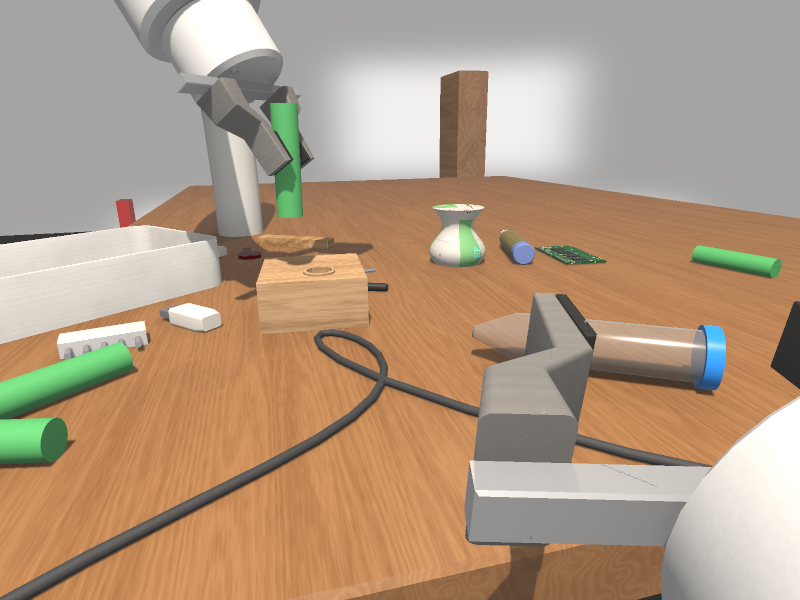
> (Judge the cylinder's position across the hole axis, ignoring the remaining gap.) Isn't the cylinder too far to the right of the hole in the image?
No
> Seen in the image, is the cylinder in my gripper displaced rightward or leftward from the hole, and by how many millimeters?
Leftward, 15 mm
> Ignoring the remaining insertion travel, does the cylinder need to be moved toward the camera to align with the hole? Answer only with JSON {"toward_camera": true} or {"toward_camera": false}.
{"toward_camera": true}
